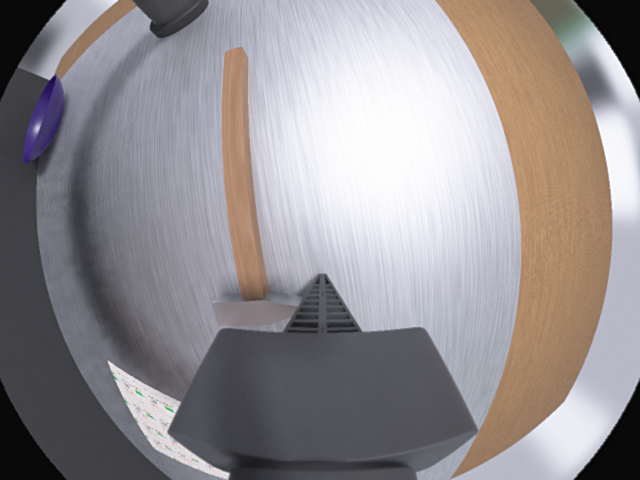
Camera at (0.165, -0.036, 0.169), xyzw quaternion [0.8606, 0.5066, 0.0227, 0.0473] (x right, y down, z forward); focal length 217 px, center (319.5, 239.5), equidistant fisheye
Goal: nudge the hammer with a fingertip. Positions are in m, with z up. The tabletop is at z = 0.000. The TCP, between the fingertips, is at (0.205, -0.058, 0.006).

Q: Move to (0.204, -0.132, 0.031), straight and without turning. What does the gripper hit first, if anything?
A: The hammer

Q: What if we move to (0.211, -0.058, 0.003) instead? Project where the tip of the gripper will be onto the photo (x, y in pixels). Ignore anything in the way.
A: (325, 282)

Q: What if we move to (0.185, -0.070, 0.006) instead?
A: (295, 262)

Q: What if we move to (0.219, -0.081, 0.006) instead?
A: (305, 304)
